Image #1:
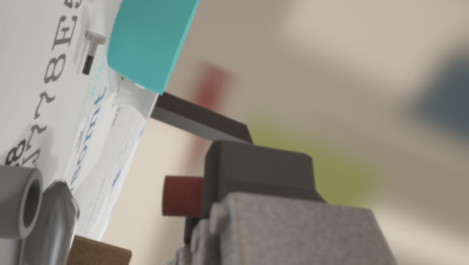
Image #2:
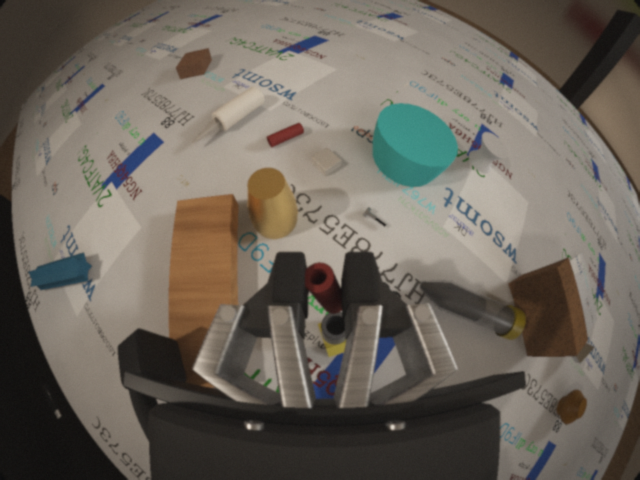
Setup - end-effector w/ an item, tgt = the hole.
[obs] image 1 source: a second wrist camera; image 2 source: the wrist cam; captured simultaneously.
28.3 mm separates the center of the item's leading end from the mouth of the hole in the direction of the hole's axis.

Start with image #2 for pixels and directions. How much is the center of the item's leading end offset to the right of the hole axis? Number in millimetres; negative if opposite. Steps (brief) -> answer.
Tip at (333, 302), hole at (336, 325)
Gap along the axis ≈ 28.3 mm
Pushed straight in, it lands at (332, 318)
Its miss has a component of 3.9 px to the left
Scale that way ≈ 1.95 px/mm
Offset = 3.9 / 1.95 = 2.0 mm
So: -2.0
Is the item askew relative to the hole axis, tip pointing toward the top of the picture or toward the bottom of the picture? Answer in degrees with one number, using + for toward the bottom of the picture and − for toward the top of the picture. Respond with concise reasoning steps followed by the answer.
Tip at (333, 302)
20 mm back along its center line: (323, 285)
If it were straight, that would be at (335, 283)
The difference has a component of 1.5 px toward the bottom of the picture
At about 2.75 px/mm, that's 1.5 / 2.75 = 0.5 mm
Its rear end leans asin(0.5 / 20) = 1° that way, so its tip points toward the top of the picture
So: -1
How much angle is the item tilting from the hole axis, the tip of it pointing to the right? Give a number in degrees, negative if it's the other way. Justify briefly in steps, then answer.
Tip at (333, 302)
20 mm back along its center line: (323, 285)
If it were straight, that would be at (335, 283)
The difference has a component of 12.2 px to the left
At about 2.98 px/mm, that's 12.2 / 2.98 = 4.1 mm
Its rear end leans asin(4.1 / 20) = 12° that way, so its tip points to the right
So: +12
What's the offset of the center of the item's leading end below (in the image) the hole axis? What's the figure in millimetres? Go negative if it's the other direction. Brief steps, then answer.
Tip at (333, 302), hole at (336, 325)
Gap along the axis ≈ 28.3 mm
Pushed straight in, it lands at (332, 318)
Its miss has a component of 6.3 px toward the top of the picture
Scale that way ≈ 1.86 px/mm
Offset = 6.3 / 1.86 = 3.4 mm
So: -3.4
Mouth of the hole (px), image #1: (32, 202)
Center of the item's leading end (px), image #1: (164, 195)
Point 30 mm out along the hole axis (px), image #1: (169, 211)
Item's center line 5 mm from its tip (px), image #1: (185, 196)
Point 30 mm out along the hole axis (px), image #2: (339, 308)
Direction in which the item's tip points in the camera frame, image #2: [0.22, 0.50, 0.84]
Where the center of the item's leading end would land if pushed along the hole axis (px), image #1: (34, 185)
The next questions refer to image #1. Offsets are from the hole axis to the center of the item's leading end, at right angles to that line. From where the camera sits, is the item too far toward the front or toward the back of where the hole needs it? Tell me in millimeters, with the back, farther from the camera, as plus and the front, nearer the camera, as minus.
-0.9 mm
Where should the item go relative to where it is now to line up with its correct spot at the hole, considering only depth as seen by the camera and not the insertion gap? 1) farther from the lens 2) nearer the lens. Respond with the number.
1
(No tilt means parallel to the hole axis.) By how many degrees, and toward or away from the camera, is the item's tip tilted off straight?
12 degrees, away from the camera.
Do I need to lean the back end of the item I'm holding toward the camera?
No.
